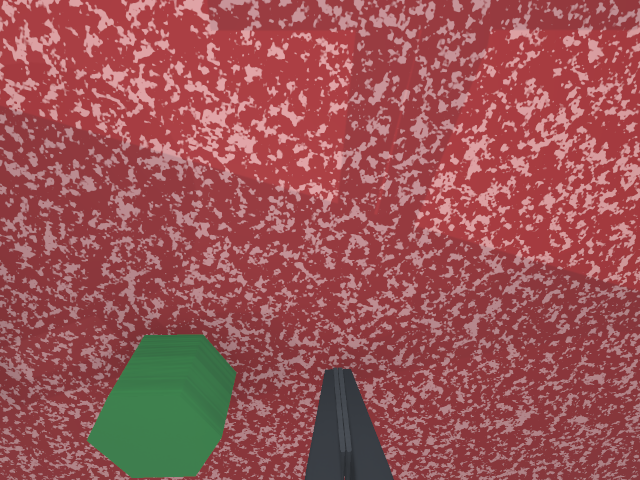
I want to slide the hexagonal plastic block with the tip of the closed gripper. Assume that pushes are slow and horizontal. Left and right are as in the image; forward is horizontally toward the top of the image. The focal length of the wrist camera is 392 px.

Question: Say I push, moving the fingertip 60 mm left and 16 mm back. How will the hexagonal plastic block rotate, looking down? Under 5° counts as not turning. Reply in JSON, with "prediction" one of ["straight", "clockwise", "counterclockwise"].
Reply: {"prediction": "clockwise"}
